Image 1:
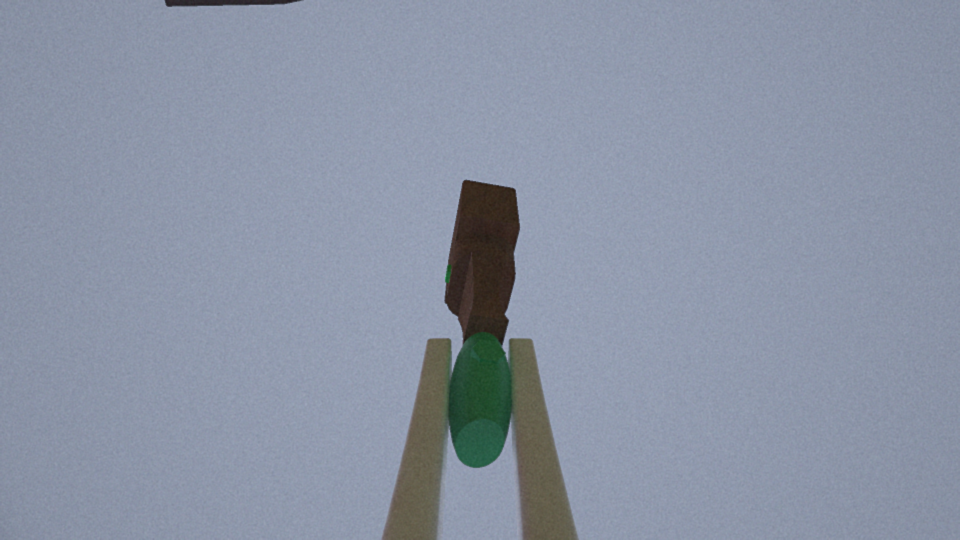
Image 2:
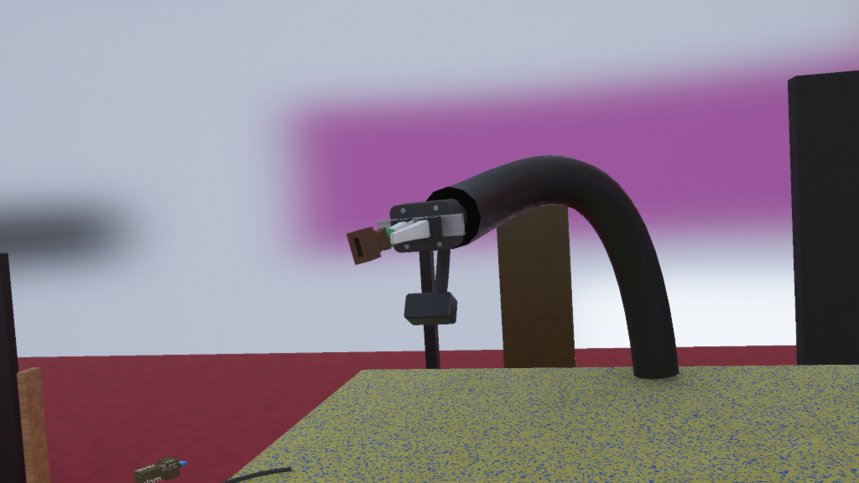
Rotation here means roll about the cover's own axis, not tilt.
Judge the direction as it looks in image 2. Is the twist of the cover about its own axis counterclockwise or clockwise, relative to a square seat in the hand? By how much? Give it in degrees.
10.5° counterclockwise
